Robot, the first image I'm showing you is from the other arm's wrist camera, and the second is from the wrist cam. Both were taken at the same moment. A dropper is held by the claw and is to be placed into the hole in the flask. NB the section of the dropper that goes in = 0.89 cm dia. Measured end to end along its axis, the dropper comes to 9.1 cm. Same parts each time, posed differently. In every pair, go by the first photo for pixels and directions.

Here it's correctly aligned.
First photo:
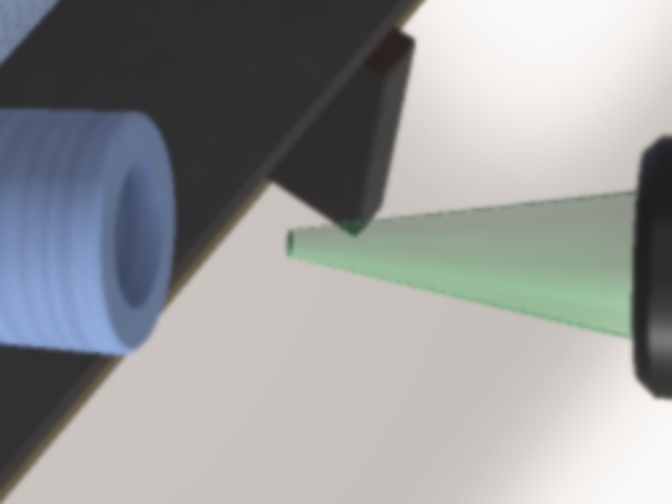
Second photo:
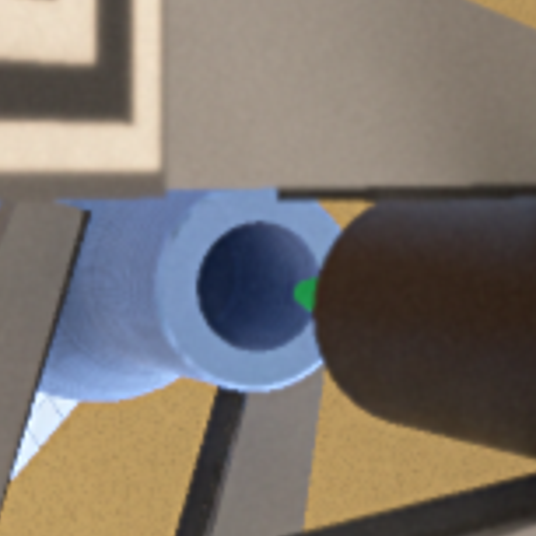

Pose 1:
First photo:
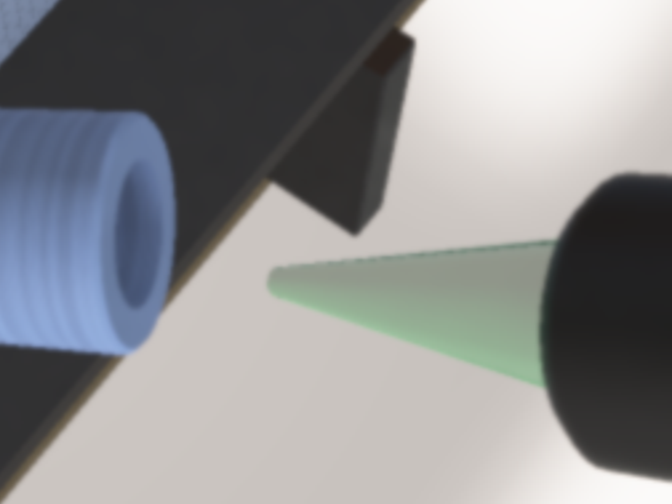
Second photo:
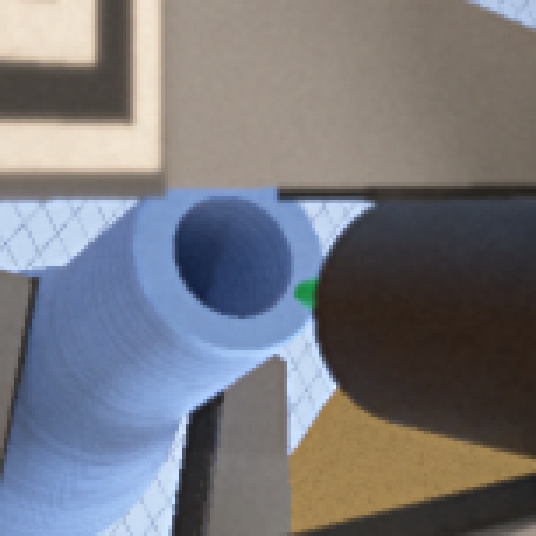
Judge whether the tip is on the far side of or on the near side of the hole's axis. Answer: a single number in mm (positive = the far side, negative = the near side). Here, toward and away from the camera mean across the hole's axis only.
-6.0
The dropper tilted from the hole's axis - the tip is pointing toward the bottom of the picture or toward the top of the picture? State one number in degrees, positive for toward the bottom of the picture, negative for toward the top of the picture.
-1.7
